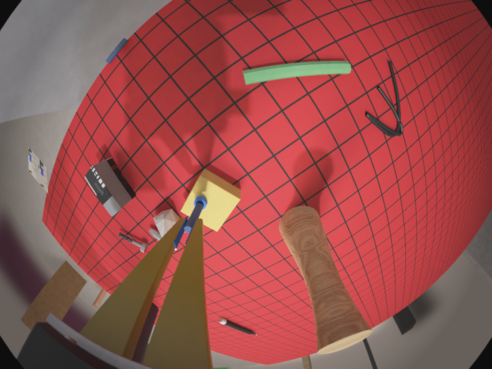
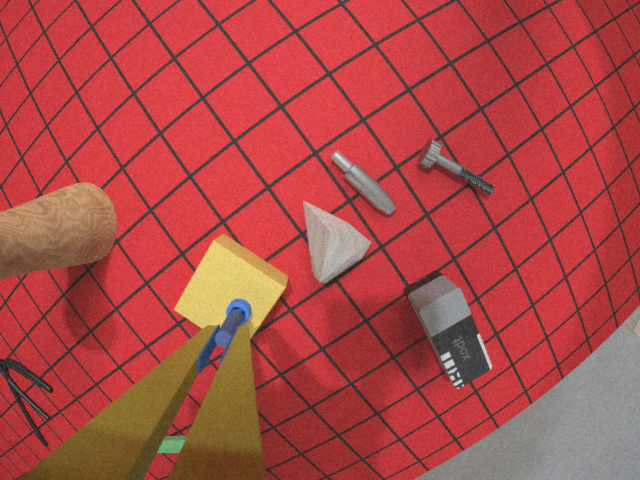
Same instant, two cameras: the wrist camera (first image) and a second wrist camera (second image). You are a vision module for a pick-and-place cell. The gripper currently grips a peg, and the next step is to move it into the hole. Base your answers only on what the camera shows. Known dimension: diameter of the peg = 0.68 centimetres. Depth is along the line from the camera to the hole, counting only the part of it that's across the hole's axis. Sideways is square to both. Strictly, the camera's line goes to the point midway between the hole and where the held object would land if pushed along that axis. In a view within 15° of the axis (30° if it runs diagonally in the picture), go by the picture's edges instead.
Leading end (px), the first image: (199, 206)
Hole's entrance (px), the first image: (199, 204)
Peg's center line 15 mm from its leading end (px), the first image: (194, 217)
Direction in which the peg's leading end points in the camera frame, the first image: [0.05, -0.46, 0.89]
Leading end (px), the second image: (235, 316)
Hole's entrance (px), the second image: (237, 314)
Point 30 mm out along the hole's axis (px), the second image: (222, 343)
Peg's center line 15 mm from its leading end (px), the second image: (229, 327)
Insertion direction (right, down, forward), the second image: [-0.02, -0.18, 0.98]
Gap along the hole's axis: 3.0 mm
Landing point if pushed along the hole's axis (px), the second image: (236, 314)
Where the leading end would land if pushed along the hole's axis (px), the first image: (200, 204)
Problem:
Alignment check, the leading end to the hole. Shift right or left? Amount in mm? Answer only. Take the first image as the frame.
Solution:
0.3 mm left
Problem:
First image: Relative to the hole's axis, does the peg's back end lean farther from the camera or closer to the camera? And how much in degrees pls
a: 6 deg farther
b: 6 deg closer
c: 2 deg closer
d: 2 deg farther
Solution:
a
